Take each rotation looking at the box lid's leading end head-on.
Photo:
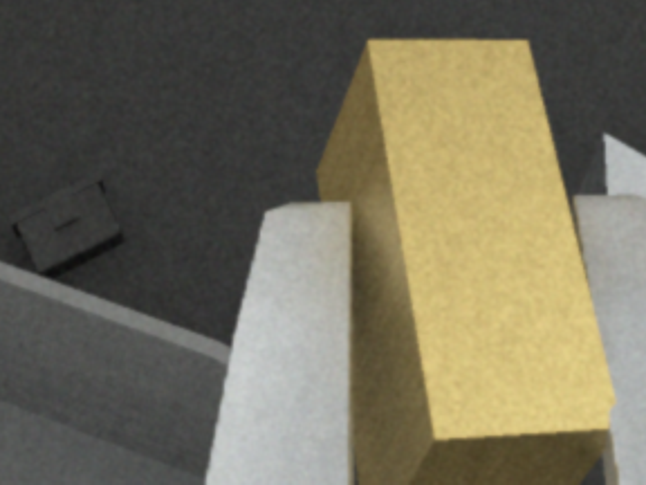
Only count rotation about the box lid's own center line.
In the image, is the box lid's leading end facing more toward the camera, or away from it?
Away
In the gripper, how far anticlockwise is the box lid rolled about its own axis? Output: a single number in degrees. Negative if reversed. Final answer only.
14
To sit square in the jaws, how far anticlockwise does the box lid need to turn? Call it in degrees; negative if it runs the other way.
-14
